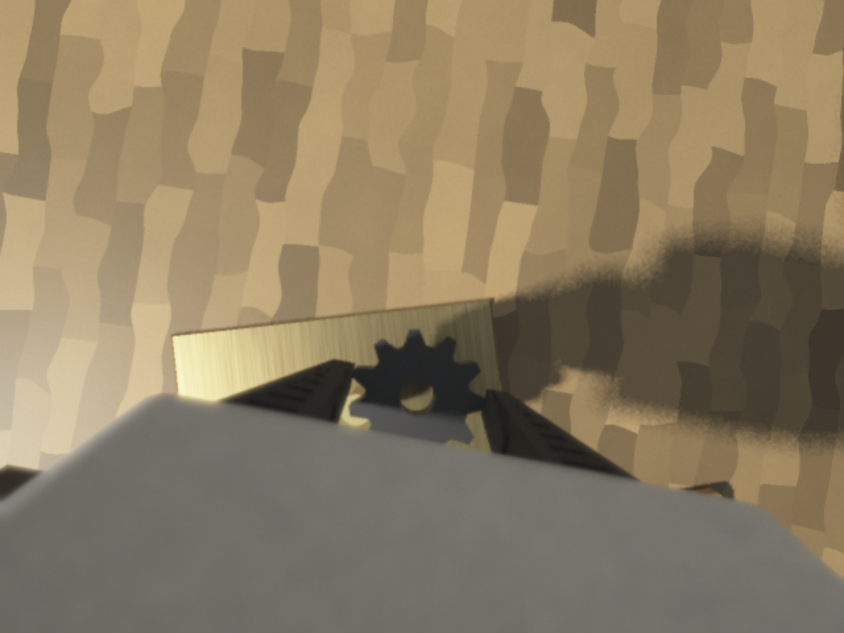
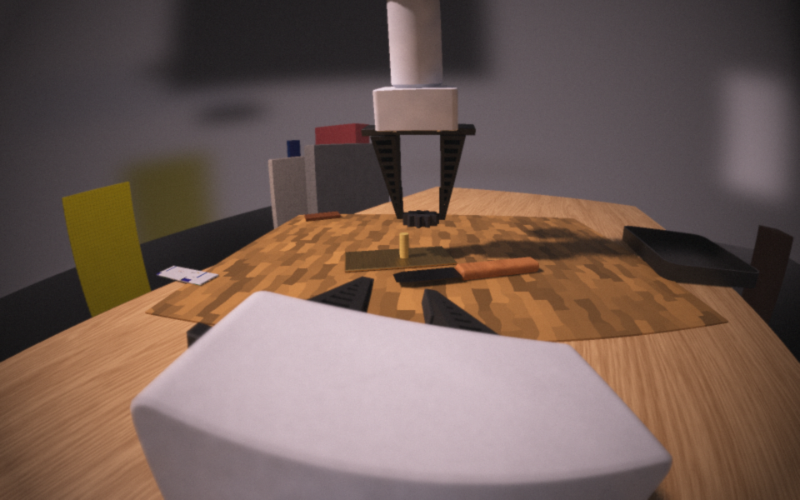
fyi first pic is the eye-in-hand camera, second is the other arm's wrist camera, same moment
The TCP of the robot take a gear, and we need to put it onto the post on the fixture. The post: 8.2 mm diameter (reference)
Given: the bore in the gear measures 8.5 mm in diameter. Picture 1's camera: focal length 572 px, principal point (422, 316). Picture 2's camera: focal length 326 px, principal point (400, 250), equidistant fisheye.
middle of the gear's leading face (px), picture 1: (416, 393)
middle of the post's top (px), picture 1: (356, 410)
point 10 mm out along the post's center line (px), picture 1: (353, 416)
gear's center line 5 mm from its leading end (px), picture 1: (416, 395)
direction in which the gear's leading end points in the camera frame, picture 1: [-0.05, 0.02, 1.00]
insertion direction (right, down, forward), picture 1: [-0.05, 0.01, 1.00]
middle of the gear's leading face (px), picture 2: (420, 223)
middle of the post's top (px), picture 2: (404, 233)
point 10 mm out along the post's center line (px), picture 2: (403, 222)
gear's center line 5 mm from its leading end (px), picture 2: (420, 218)
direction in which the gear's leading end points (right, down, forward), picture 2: [0.01, 0.95, 0.31]
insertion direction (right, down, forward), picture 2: [0.01, 0.95, 0.31]
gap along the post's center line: 7.4 mm
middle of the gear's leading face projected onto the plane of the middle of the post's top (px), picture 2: (420, 231)
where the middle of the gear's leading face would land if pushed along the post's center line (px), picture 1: (414, 390)
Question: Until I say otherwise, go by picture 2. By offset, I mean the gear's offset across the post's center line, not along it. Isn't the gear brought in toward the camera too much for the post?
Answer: No
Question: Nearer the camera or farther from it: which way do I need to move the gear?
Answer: Nearer the camera.
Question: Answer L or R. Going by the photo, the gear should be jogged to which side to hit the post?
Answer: L
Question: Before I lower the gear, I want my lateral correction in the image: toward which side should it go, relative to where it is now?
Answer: The left.
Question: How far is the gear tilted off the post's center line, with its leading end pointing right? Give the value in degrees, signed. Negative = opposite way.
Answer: 0.0
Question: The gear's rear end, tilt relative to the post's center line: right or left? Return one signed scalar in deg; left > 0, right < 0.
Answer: 0.0
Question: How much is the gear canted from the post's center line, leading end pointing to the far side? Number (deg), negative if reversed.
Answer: -0.3
